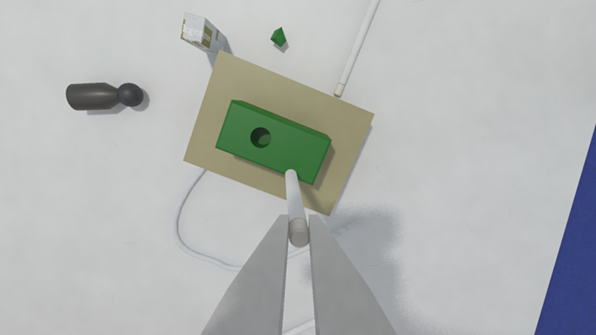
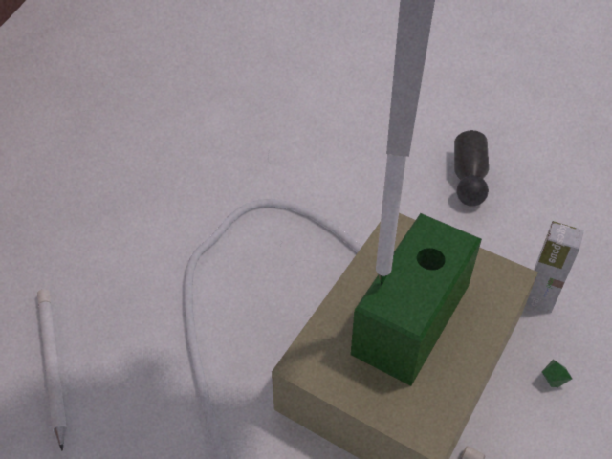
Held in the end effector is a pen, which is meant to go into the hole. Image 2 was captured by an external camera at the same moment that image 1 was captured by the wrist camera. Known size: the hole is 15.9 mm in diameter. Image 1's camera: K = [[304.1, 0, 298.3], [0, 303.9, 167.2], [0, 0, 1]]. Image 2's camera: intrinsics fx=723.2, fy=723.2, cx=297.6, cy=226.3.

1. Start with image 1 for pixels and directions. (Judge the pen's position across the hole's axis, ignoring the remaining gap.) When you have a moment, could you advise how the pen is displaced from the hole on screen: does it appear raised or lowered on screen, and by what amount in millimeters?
Lowered, 25.2 mm

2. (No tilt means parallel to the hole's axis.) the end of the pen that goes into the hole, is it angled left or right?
left

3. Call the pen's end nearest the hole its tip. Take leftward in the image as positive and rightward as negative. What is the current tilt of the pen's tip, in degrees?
3.3°

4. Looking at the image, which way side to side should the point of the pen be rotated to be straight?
Right

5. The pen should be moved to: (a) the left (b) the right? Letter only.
a

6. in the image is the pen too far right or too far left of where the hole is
too far right

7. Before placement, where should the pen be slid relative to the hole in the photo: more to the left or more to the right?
It should be slid more to the left.
